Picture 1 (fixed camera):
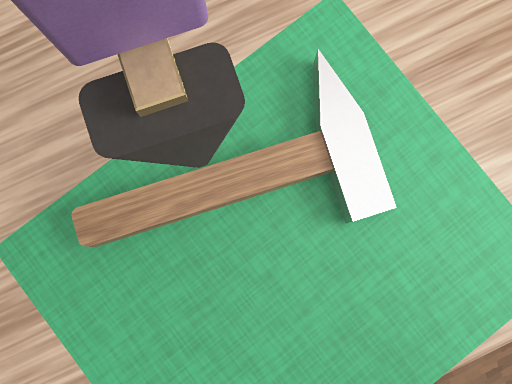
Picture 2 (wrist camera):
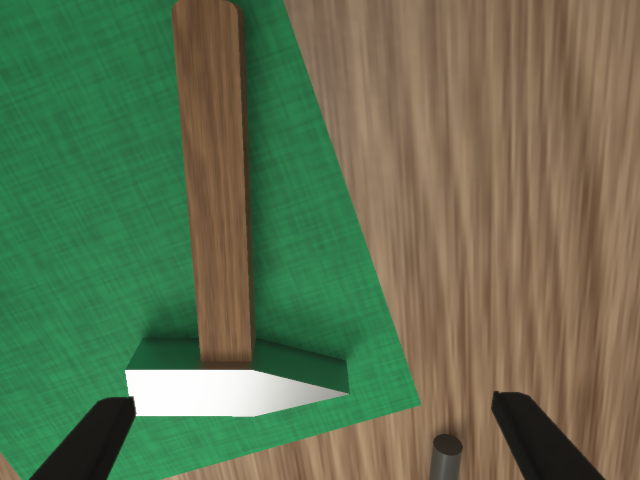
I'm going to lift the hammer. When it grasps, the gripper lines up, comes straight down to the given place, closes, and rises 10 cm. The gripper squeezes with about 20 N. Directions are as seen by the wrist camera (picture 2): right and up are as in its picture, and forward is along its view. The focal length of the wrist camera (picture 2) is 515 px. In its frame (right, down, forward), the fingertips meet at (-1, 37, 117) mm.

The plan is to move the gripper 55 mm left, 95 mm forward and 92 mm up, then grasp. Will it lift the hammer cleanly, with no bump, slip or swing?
No

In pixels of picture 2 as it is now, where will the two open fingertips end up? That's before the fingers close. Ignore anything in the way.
(84, 106) and (281, 104)

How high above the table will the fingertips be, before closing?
13 mm

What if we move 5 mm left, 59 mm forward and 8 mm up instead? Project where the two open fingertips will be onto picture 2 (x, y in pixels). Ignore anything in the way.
(183, 324) and (420, 322)

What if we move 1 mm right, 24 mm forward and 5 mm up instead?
(172, 357) and (467, 353)

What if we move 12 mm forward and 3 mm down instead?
(152, 400) and (476, 395)

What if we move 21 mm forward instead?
(163, 378) and (465, 374)
